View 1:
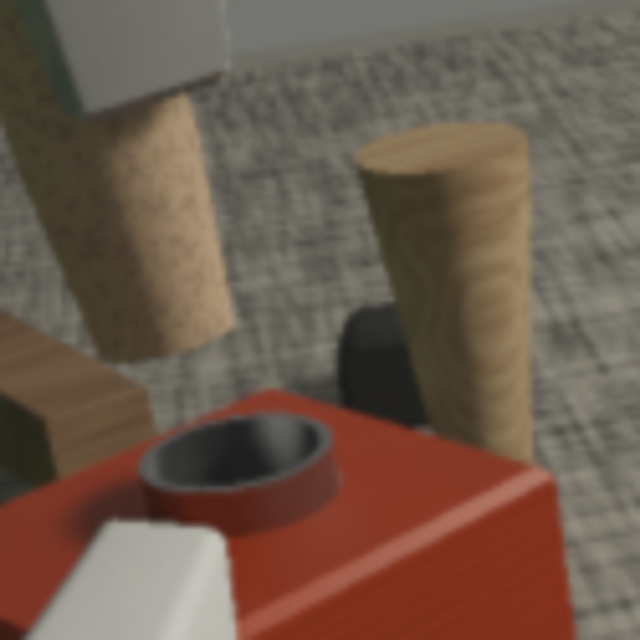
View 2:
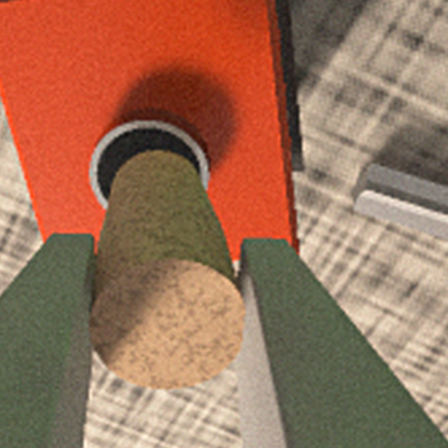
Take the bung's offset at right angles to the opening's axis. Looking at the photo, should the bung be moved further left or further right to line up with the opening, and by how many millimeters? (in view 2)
Further left, 2 mm
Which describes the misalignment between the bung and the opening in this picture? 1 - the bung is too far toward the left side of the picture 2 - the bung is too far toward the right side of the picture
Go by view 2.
2
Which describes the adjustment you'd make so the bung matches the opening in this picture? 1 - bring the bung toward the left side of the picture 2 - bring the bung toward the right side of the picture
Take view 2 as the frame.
1
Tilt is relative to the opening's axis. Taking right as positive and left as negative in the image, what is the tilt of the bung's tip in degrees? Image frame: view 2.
-6°
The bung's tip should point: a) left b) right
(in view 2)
b
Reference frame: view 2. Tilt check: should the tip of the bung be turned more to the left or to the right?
right
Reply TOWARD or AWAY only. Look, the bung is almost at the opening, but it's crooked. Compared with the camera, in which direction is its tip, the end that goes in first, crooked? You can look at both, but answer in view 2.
AWAY
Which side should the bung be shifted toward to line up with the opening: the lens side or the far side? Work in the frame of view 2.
the far side
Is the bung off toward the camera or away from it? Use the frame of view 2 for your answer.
toward
